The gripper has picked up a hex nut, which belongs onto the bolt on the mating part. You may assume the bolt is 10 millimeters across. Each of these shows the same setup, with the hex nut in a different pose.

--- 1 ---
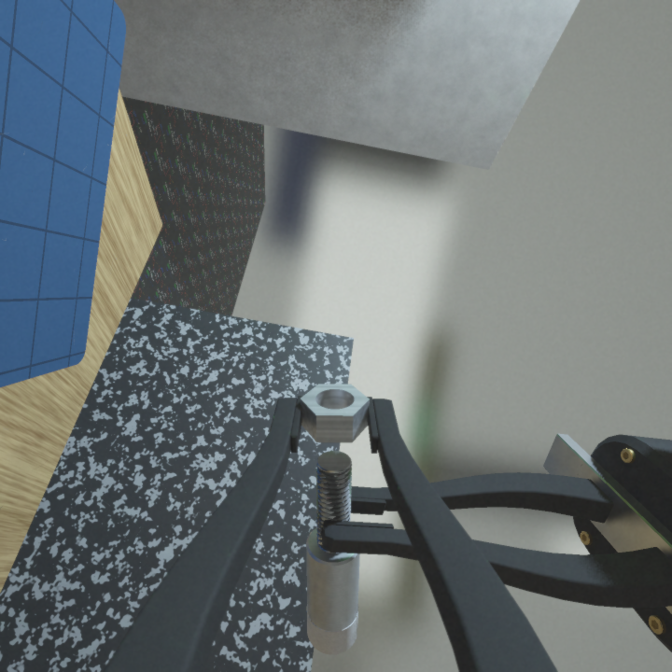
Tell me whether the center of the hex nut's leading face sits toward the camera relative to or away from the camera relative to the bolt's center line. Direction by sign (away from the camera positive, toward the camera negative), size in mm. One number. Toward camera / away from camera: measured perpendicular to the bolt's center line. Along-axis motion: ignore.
3.7
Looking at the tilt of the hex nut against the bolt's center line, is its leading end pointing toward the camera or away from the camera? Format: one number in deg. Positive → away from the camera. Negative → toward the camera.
3
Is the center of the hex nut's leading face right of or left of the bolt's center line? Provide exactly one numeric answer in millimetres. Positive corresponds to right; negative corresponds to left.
0.0
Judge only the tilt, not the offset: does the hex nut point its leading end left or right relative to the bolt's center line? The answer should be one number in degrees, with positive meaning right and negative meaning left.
0
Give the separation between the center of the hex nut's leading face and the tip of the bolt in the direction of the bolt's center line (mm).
8.7 mm

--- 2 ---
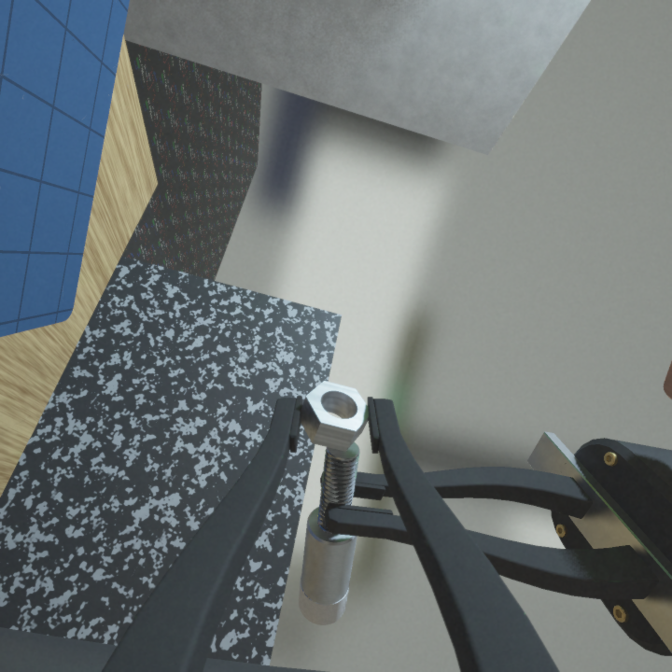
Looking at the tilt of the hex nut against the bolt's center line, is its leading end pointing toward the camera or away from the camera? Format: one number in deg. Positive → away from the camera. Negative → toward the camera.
10
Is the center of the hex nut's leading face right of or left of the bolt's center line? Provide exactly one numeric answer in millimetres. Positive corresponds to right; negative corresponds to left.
-4.5
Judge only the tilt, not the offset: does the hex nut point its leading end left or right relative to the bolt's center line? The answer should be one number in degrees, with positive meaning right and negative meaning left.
-13
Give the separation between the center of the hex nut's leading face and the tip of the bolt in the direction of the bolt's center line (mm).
7.0 mm

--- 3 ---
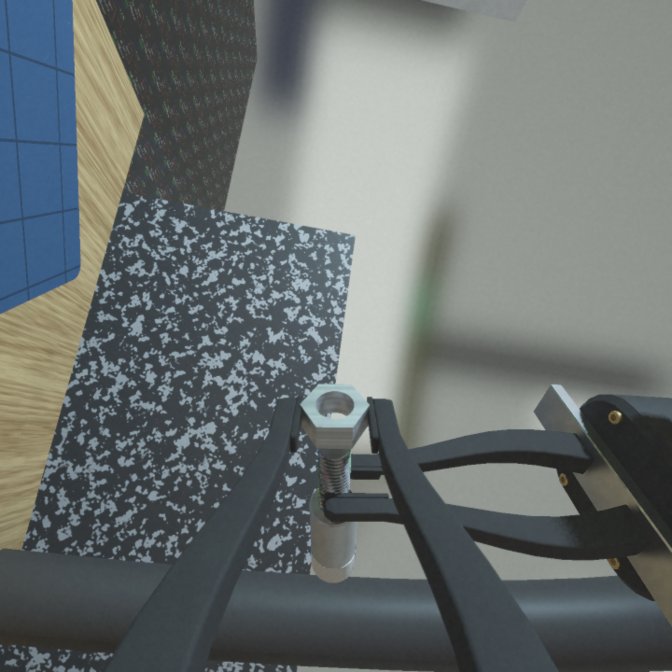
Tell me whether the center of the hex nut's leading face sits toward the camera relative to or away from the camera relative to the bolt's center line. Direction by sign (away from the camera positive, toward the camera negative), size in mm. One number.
0.0
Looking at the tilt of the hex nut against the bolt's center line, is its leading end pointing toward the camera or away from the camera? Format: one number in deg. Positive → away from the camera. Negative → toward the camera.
0
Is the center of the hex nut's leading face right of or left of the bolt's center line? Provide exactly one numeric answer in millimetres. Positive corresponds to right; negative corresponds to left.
0.0
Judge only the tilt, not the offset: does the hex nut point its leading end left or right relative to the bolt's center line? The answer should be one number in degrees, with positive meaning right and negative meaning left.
0
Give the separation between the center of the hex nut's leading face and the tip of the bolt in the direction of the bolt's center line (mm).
8.0 mm

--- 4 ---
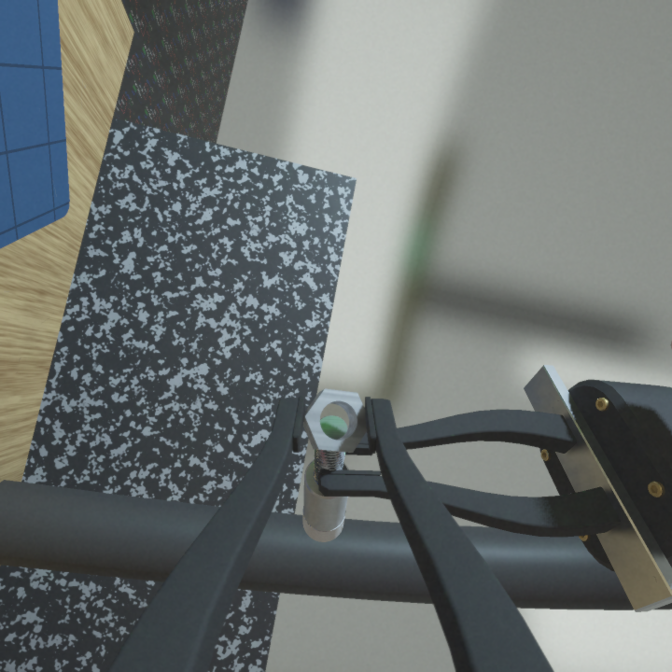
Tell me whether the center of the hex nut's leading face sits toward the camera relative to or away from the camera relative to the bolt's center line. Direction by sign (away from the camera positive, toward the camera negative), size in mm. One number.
-1.4
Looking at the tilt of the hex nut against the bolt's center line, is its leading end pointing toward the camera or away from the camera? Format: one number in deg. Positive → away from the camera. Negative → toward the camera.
31
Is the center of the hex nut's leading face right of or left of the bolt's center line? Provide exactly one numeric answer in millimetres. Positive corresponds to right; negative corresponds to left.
-0.3
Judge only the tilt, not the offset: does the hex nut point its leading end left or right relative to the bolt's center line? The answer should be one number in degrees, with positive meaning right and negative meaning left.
-13
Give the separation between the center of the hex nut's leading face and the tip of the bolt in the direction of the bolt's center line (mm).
5.2 mm

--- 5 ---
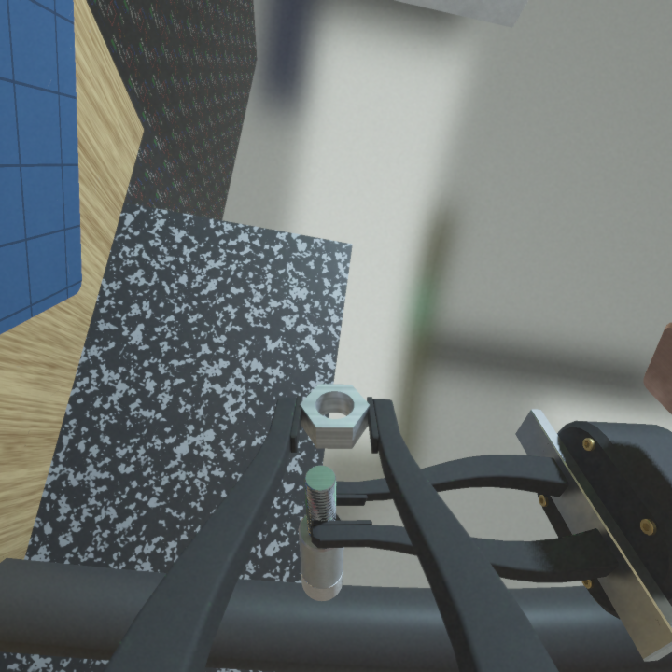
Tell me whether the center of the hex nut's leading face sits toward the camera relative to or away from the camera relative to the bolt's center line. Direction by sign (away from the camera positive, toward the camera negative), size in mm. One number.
-0.4
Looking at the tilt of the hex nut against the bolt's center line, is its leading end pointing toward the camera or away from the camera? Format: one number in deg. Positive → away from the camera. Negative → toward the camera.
0
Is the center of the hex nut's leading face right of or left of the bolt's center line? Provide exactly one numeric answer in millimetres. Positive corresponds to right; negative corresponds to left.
4.2
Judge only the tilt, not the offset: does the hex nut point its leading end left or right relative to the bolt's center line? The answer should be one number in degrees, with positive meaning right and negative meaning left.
0
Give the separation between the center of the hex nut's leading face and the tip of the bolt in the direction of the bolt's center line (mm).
23.5 mm

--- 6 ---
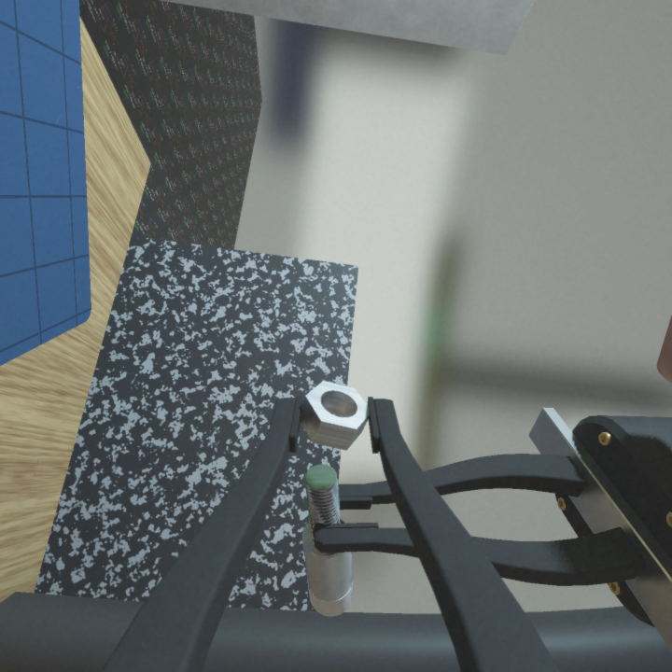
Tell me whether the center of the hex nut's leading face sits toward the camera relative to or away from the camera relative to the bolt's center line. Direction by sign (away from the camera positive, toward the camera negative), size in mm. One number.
1.1
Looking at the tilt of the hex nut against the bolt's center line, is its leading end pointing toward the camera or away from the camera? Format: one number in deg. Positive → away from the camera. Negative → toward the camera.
2
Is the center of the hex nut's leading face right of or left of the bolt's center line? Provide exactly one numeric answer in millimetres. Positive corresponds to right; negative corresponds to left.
3.7
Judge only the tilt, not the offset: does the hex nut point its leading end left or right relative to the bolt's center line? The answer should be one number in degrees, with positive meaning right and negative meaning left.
-19
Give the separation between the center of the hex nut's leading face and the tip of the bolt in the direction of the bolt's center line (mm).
19.0 mm

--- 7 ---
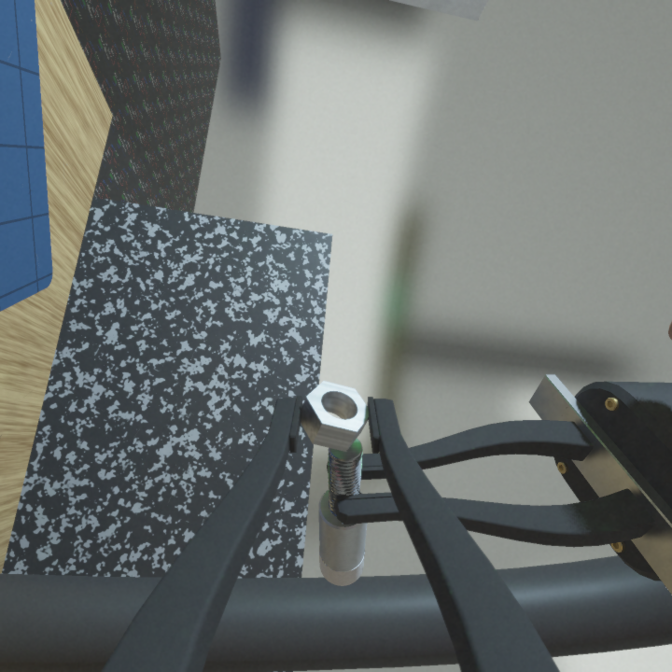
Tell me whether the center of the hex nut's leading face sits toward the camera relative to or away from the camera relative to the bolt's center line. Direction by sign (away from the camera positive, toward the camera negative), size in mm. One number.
1.6
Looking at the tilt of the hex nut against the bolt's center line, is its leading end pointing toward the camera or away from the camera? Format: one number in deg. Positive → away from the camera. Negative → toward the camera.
-1
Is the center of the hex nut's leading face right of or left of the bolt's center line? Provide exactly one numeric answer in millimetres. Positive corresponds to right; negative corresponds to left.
-4.6
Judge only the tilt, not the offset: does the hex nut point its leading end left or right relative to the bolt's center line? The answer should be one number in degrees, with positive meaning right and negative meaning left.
-18
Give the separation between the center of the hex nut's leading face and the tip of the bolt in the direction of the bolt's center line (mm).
6.6 mm

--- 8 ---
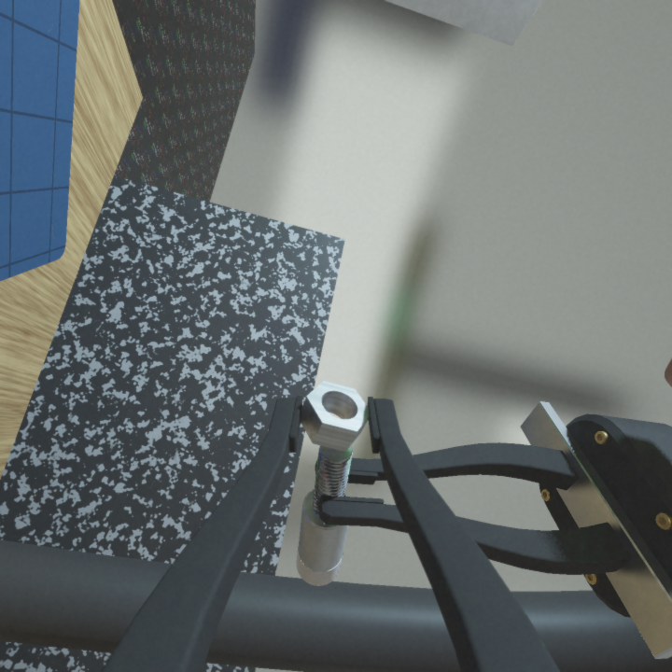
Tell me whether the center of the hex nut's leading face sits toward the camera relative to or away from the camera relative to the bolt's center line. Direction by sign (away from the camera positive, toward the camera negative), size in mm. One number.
0.1
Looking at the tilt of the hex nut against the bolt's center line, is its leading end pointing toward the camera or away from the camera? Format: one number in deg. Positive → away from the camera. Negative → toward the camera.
-2
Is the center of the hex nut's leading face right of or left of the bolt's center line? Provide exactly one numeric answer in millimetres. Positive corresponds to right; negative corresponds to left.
-2.8
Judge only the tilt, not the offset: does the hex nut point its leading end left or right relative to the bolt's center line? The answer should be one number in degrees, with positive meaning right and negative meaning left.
-14
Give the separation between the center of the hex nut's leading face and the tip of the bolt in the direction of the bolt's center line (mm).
8.6 mm
